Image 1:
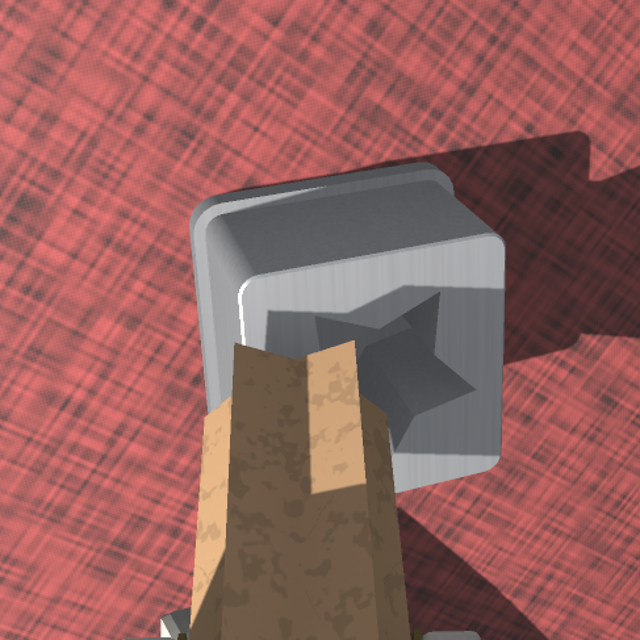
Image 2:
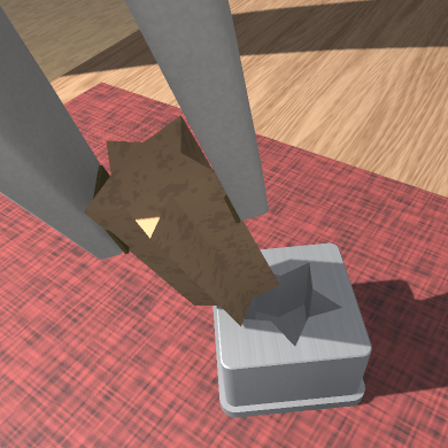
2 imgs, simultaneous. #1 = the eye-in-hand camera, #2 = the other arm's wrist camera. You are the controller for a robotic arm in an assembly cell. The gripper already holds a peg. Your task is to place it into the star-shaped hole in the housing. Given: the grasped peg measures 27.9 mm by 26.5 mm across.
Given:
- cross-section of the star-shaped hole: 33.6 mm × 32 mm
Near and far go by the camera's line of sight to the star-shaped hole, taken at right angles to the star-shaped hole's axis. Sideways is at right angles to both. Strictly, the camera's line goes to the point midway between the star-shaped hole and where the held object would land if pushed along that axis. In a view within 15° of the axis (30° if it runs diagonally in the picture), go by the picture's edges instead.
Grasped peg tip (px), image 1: (295, 395)
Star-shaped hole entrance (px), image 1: (380, 382)
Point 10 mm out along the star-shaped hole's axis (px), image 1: (404, 416)
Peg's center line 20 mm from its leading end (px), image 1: (297, 511)
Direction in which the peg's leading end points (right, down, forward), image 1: [-0.02, -0.61, 0.80]
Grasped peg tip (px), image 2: (234, 282)
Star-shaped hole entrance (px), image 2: (285, 298)
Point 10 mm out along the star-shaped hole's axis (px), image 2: (286, 278)
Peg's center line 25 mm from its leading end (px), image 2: (207, 249)
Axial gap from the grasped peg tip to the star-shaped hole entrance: 5.2 mm
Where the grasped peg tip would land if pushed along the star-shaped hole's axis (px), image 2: (235, 292)
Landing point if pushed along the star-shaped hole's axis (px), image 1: (286, 378)

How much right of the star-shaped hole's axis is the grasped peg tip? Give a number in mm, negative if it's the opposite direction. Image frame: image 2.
-15.9

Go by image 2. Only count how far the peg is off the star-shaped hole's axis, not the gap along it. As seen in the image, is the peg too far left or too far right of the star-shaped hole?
Too far left

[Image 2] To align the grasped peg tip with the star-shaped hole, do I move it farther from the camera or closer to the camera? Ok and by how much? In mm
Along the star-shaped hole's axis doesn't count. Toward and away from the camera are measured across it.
2.5 mm closer

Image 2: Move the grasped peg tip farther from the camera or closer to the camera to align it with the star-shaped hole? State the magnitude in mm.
2.5 mm closer

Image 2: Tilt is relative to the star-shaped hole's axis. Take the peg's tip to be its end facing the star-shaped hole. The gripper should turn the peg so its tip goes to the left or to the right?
So the tip goes to the left.

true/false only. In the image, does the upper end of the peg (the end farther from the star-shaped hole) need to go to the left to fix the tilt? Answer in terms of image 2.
false

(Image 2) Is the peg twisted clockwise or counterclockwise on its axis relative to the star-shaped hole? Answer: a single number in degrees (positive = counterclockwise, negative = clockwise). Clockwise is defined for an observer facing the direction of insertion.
0

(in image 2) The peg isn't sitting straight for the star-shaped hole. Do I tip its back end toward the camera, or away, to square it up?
Away

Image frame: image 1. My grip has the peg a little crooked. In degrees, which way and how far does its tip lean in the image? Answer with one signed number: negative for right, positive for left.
-21°

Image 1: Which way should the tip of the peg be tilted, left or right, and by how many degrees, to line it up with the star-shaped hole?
Left, 21 degrees
